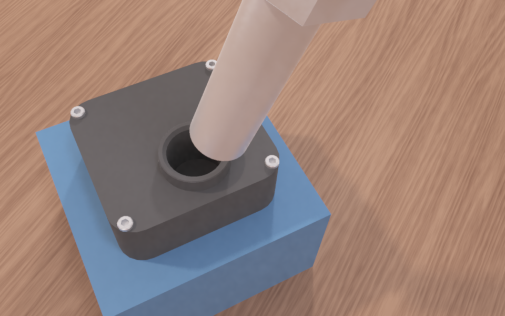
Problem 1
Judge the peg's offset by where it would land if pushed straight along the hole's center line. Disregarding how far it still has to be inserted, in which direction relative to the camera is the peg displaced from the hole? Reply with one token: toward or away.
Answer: toward
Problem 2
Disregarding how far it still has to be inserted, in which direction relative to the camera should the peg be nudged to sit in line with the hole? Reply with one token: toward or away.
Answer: away
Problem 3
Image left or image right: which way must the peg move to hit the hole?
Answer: Image left
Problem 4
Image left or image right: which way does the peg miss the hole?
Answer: Image right
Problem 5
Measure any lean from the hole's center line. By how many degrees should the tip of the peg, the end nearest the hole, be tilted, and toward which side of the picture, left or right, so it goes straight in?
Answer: 17° to the right
